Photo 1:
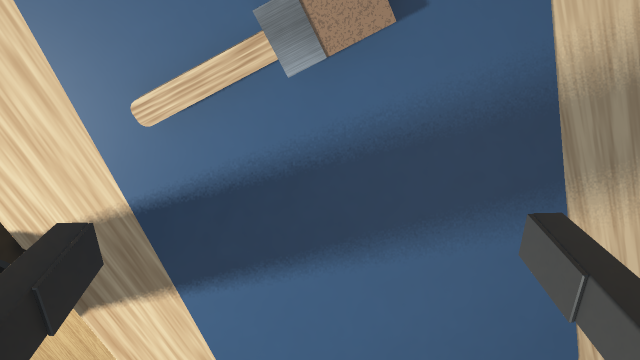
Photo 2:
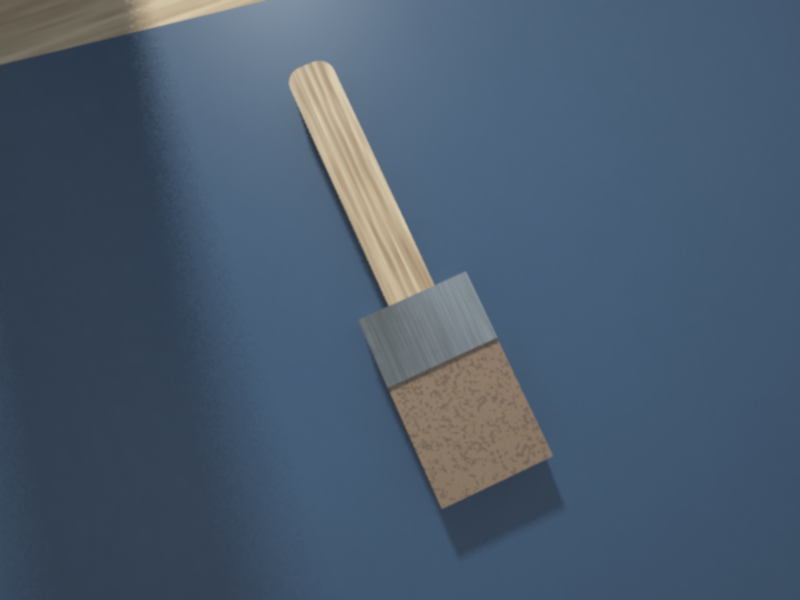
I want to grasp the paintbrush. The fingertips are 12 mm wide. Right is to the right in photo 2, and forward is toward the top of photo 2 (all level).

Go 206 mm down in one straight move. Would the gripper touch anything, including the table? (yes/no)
yes
